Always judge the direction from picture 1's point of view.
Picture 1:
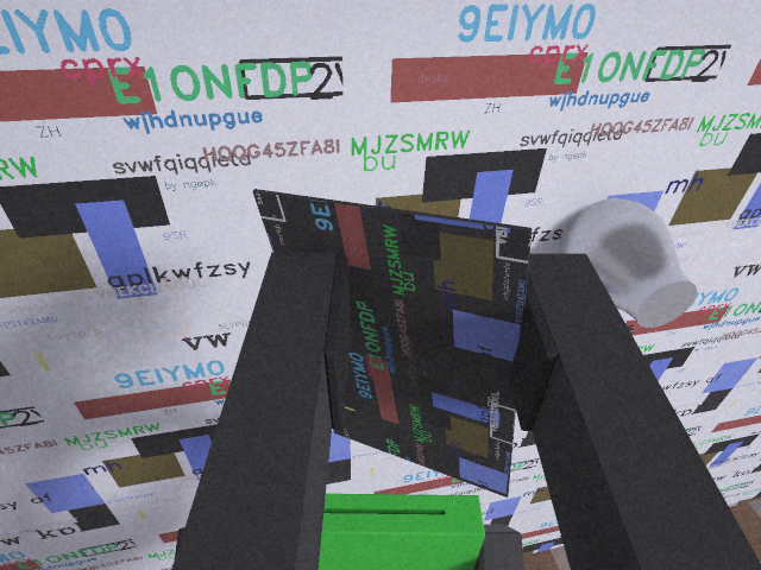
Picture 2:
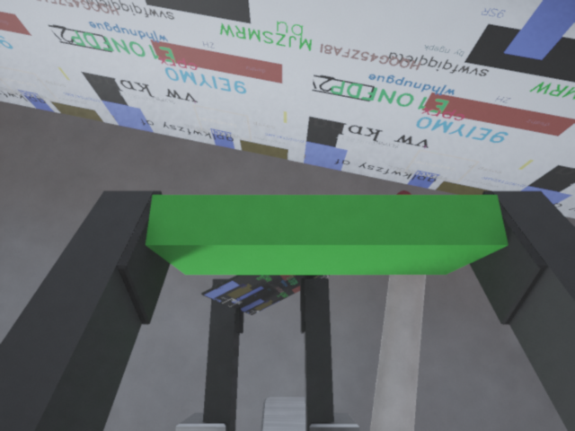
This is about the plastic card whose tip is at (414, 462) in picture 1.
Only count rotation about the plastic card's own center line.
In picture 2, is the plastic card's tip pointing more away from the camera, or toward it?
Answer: toward

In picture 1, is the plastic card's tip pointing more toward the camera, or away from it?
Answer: away

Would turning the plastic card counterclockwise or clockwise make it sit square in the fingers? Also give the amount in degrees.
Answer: counterclockwise, 25°

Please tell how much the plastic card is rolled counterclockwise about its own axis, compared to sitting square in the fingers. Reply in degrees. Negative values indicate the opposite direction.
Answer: -25
